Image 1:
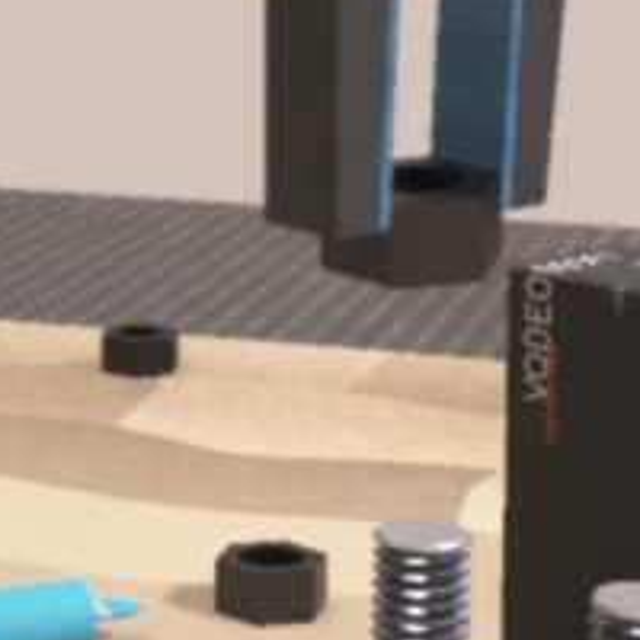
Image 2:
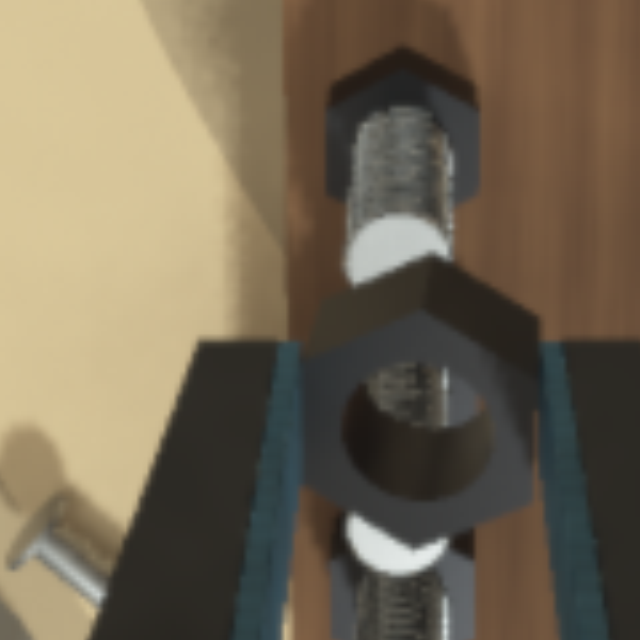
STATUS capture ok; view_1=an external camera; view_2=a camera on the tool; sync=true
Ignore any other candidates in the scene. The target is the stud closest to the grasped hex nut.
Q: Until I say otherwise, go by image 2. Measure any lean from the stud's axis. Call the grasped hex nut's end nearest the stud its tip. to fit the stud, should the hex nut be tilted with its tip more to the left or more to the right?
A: left

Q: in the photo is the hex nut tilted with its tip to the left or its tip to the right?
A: right

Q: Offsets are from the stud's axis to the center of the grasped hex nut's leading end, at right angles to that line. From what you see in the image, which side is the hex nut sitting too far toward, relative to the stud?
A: The right

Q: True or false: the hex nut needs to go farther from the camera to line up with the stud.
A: True

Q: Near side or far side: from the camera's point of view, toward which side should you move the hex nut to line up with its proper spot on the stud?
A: Far side

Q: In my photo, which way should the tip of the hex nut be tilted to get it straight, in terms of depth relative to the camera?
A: Away from the camera

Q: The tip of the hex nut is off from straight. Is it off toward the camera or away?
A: toward

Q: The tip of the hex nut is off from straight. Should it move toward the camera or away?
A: away
